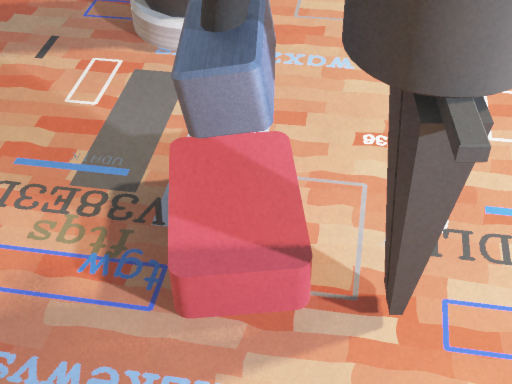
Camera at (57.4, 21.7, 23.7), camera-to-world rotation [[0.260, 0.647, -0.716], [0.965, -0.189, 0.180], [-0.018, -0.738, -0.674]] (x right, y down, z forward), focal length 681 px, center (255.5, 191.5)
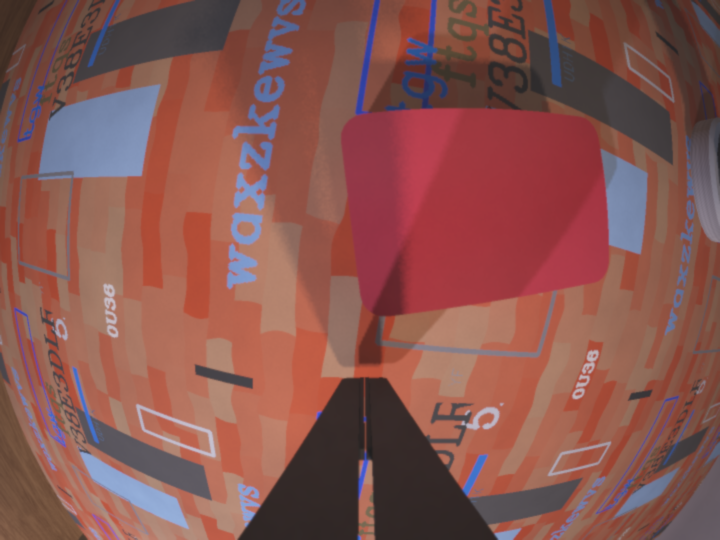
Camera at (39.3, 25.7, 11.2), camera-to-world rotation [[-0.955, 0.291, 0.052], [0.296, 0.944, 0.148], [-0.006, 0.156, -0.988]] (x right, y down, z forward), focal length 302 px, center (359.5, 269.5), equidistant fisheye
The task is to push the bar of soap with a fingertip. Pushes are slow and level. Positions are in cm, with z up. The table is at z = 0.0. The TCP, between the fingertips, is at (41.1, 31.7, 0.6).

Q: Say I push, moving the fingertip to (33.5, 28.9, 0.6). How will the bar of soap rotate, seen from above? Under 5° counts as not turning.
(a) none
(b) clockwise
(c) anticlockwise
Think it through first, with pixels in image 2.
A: The push goes from (364, 382) to (526, 260).
In image 2, it goes mostly right.
The center of mass is at (486, 204). Projected to the push's height, it's at (477, 205).
The push's line passes below the center of mass.
Pushing right, below the center of mass, turns it counterclockwise.
Answer: c

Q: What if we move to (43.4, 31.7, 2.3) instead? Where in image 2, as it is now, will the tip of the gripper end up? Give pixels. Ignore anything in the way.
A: (302, 419)

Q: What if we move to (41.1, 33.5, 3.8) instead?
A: (380, 469)

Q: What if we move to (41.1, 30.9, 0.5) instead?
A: (358, 365)

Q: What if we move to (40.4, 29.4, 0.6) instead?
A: (365, 327)
